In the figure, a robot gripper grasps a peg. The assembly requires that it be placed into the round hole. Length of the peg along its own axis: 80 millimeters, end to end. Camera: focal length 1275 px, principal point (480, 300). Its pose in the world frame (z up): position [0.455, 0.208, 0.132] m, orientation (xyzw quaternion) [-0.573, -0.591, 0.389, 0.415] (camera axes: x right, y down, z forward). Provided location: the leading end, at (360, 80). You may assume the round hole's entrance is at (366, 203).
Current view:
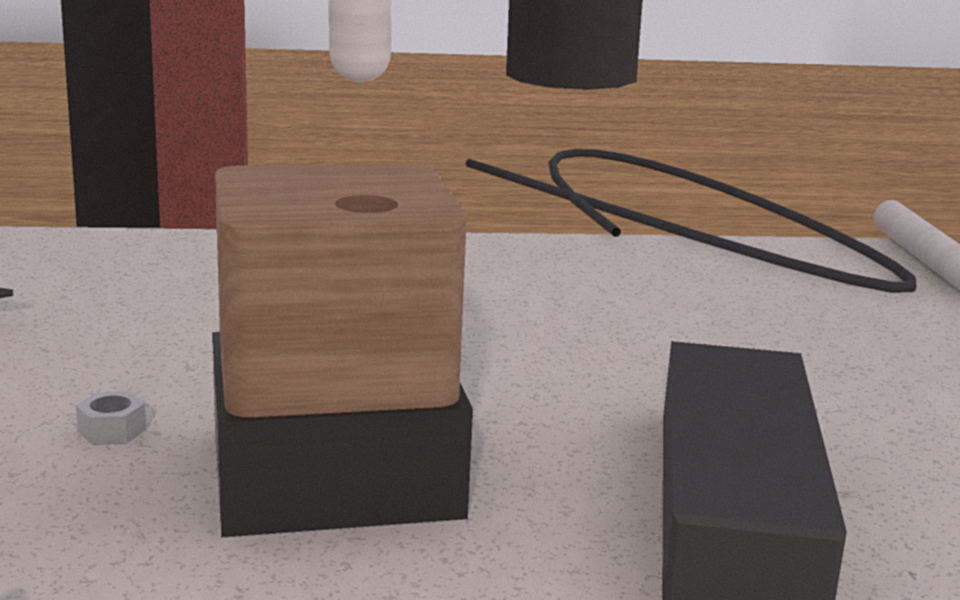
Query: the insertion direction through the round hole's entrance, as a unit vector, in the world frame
[0.00, 0.00, -1.00]

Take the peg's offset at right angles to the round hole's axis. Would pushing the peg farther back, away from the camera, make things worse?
Yes

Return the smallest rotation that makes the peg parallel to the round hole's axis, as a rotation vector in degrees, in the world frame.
[-1, -3, 0]

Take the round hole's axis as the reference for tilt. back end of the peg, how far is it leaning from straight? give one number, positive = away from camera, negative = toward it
-3°

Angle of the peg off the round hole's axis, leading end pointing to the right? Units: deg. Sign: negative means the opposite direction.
1

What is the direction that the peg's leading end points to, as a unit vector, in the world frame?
[-0.06, 0.01, -1.00]
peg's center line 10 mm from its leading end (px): (360, 27)
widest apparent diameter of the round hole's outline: 63 px
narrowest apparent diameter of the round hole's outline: 18 px
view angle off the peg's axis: 76°
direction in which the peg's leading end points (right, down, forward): [-0.03, 0.91, 0.41]

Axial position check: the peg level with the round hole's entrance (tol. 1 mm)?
no
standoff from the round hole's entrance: 22.7 mm
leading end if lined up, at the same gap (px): (368, 85)
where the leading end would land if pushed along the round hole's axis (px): (359, 198)
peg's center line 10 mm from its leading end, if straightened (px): (361, 26)
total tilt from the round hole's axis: 3°
